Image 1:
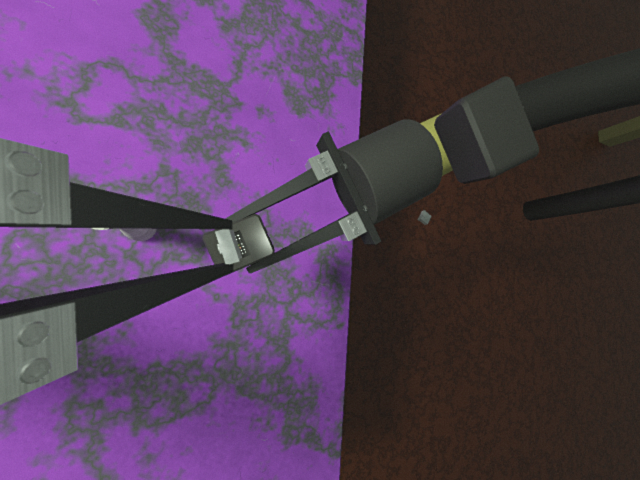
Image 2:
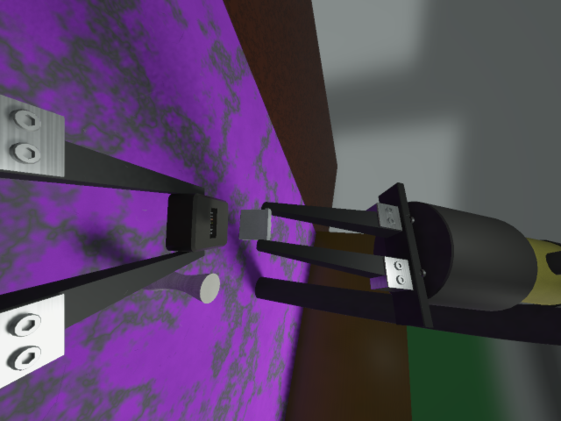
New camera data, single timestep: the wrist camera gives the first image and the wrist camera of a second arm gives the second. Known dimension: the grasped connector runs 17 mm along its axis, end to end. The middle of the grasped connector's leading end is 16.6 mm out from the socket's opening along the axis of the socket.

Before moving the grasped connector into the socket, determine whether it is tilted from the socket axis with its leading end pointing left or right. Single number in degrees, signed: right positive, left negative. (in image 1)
0.0

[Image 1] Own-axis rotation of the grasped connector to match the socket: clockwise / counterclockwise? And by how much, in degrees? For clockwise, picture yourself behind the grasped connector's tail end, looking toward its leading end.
Counterclockwise, 6.0 degrees

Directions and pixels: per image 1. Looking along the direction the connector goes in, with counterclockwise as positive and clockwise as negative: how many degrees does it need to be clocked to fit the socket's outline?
6.0°

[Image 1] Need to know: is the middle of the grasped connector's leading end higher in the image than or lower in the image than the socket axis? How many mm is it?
Lower, 0.1 mm

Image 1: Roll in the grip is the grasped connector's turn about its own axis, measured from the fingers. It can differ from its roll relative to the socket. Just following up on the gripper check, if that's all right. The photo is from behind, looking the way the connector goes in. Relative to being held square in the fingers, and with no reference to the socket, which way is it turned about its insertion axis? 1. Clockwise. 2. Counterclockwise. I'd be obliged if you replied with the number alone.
2

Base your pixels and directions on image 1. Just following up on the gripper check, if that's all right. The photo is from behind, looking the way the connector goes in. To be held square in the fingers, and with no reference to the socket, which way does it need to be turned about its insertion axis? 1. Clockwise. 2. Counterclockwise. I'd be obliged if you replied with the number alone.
1

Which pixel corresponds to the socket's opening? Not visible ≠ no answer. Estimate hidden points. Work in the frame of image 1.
[240, 244]

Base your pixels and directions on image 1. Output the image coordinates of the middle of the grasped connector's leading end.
[232, 245]

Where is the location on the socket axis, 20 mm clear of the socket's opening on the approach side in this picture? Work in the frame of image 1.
[235, 245]

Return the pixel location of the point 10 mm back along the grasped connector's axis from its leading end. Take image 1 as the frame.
[229, 246]

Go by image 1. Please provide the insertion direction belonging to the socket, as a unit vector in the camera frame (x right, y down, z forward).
[-0.19, -0.01, 0.98]

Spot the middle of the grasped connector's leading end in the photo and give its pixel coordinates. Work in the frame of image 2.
[241, 224]

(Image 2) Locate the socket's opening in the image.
[213, 223]

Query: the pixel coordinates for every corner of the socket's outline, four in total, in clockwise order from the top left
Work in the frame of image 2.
[211, 207], [217, 208], [216, 237], [209, 238]

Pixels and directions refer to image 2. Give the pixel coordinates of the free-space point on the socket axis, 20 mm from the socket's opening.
[245, 223]

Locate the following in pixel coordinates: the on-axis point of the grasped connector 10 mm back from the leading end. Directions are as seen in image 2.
[258, 225]

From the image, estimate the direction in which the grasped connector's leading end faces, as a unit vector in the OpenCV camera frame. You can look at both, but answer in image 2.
[-0.98, 0.00, 0.20]

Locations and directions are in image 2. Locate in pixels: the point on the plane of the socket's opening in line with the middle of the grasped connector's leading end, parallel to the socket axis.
[215, 224]

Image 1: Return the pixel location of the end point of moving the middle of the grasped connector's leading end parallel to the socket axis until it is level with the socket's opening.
[236, 244]

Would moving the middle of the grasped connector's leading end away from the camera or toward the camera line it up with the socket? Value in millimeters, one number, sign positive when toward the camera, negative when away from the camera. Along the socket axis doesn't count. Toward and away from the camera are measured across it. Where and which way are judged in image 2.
2.1
